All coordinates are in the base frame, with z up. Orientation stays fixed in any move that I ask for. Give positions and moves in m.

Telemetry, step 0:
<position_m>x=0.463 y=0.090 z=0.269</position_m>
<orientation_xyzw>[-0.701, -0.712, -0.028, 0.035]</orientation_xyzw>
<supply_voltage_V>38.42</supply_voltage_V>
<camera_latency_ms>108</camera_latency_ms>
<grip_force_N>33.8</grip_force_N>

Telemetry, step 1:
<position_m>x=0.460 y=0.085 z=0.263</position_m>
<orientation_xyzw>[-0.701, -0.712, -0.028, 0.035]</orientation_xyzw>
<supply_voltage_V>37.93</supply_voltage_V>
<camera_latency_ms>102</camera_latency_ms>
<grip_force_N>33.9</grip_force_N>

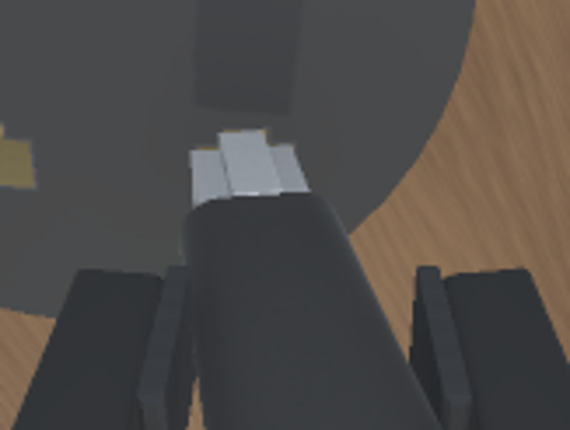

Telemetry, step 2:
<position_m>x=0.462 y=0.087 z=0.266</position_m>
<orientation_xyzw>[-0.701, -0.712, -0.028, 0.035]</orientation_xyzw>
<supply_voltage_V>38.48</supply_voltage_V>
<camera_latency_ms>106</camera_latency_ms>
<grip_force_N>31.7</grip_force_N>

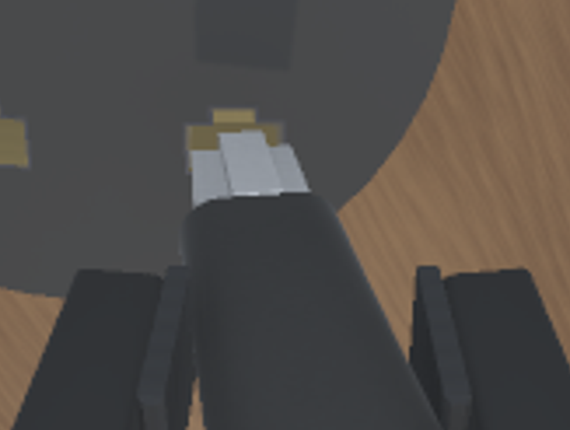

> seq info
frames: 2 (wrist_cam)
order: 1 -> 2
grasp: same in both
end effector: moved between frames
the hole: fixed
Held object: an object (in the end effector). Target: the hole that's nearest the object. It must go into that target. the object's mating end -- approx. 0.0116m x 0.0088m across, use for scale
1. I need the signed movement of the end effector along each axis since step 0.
x=-0.001 y=-0.003 z=-0.003
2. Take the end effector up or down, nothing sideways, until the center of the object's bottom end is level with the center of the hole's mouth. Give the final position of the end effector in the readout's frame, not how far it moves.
x=0.462 y=0.087 z=0.257
